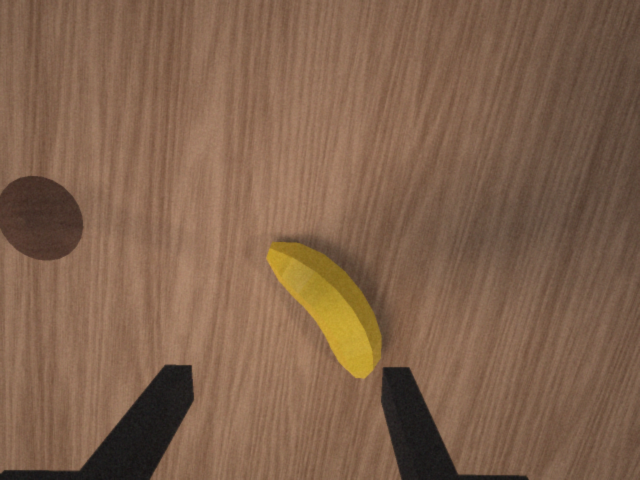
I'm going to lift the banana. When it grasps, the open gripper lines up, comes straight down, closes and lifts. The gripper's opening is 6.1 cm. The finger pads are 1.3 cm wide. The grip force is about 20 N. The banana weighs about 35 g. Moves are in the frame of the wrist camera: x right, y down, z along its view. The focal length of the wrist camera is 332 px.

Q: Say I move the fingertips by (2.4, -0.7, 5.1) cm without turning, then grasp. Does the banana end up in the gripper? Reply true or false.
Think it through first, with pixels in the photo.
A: Open fingertips: (283, 321) and (411, 322)
Their height above the table: 2.8 cm
Way in: clear.
Between the pads: nothing. They close 0.3 cm short of it.
Answer: false
